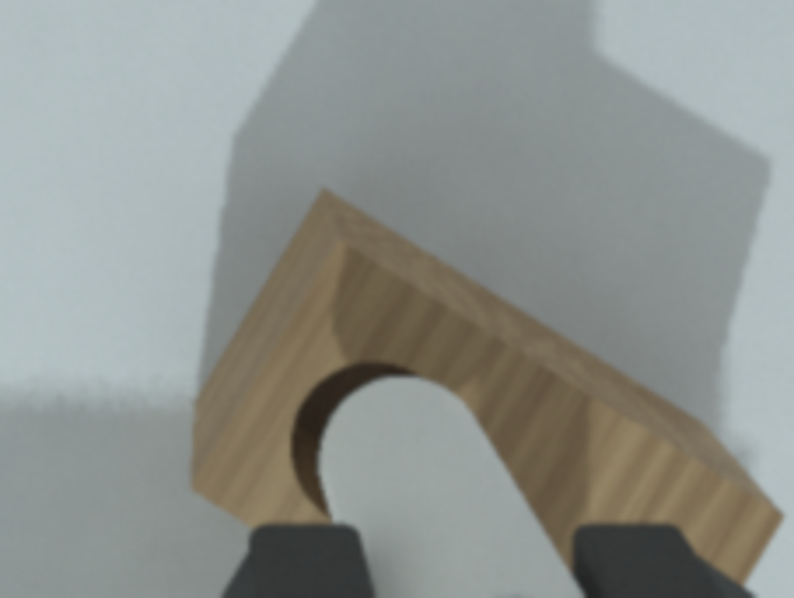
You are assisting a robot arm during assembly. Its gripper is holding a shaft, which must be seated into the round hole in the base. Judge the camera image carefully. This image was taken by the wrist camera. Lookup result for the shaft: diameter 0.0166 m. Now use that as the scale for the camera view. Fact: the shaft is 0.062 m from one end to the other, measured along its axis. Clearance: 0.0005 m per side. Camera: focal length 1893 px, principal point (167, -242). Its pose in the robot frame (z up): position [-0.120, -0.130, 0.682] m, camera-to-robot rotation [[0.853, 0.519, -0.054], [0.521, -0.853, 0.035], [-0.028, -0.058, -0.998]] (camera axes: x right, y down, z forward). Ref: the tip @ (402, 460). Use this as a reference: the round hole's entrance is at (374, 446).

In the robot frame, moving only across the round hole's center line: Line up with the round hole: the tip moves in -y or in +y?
-y

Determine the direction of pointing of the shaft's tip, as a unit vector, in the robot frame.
[-0.02, -0.03, -1.00]

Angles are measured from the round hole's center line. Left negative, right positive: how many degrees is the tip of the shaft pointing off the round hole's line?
-2°

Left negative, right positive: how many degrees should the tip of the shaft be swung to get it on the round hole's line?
2°

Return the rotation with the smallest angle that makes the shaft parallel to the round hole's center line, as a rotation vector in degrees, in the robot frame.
[2, -1, 0]

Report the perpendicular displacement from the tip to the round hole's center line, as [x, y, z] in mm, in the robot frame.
[-0.7, -2.6, 0.0]

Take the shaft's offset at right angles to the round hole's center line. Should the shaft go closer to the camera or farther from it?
Farther
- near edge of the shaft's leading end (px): (381, 386)
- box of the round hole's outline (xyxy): [290, 362, 457, 532]
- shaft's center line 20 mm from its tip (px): (431, 525)
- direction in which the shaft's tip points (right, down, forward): [0.00, 0.08, 1.00]
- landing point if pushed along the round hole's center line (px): (393, 429)
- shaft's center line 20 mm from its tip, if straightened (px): (424, 530)
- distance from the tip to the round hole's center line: 2.7 mm
